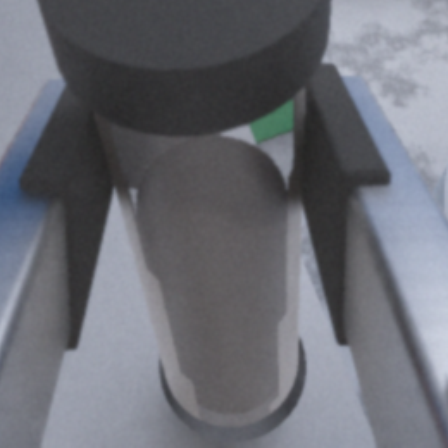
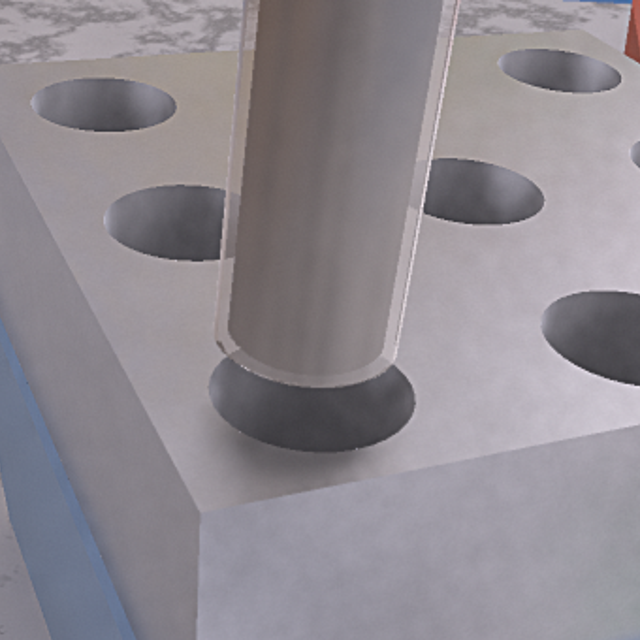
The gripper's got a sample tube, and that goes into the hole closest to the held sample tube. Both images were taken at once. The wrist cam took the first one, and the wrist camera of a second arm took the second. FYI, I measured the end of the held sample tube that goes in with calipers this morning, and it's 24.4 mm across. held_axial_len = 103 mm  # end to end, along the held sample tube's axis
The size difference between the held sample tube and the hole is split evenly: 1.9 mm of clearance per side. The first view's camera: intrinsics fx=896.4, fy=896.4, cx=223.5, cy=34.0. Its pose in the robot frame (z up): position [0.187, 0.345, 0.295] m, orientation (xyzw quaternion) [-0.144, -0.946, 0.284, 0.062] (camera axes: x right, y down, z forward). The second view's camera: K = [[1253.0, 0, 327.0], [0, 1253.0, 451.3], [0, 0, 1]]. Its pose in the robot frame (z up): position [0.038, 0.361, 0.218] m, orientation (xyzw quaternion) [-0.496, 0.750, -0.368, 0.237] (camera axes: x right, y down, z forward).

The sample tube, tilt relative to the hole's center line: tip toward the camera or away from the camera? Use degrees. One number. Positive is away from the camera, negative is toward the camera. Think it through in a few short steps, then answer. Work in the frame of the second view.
If it were straight, the sample tube would be seen about 59° from end-on
It's seen about 63° from end-on
Its back end leans 63 - 59 = 4° away from the camera, so its tip points toward the camera
=> -4
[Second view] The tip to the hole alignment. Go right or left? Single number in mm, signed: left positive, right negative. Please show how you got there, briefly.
Tip at (304, 346), hole at (312, 390)
Gap along the axis ≈ 6.8 mm
Pushed straight in, it lands at (301, 388)
Its miss has a component of 11.7 px left
Scale that way ≈ 7.38 px/mm
Offset = 11.7 / 7.38 = 1.6 mm
=> -1.6
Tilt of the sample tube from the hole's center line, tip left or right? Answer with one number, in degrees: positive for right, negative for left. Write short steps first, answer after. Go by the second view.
Tip at (304, 346)
30 mm back along its center line: (334, 125)
If it were straight, that would be at (322, 129)
The difference has a component of 11.1 px right
At about 8.4 px/mm, that's 11.1 / 8.4 = 1.3 mm
Its back end leans asin(1.3 / 30) = 2° that way, so its tip points left
=> -2
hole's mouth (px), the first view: (232, 363)
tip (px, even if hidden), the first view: (231, 359)
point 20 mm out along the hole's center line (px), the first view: (234, 325)
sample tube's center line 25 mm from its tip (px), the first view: (224, 300)
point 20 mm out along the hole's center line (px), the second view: (324, 258)
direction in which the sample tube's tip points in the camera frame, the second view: [-0.13, 0.84, 0.53]
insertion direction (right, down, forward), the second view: [-0.08, 0.80, 0.59]
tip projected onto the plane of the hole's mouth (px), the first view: (230, 371)
